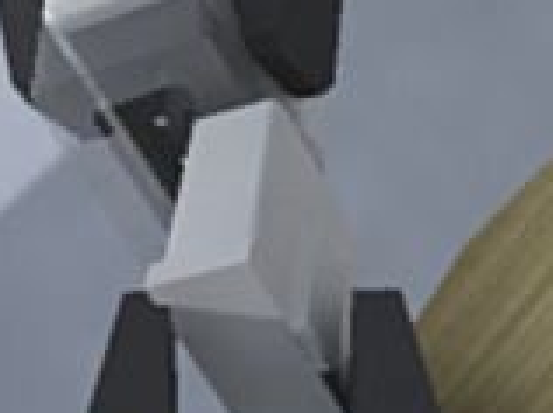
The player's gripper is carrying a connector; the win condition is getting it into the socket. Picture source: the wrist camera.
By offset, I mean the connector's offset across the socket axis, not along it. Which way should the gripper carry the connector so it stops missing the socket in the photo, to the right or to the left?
It should carry it to the left.
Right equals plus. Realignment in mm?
-7.0 mm
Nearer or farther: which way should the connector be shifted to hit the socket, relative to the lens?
Farther
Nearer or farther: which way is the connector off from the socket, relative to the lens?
Nearer
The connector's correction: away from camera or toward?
Away from the camera.
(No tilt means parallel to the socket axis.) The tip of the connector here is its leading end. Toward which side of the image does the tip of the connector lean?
Right
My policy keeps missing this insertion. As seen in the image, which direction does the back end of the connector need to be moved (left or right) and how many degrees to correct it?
Right, 7 degrees
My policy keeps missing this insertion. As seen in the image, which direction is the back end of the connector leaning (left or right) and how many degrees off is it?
Left, 7 degrees
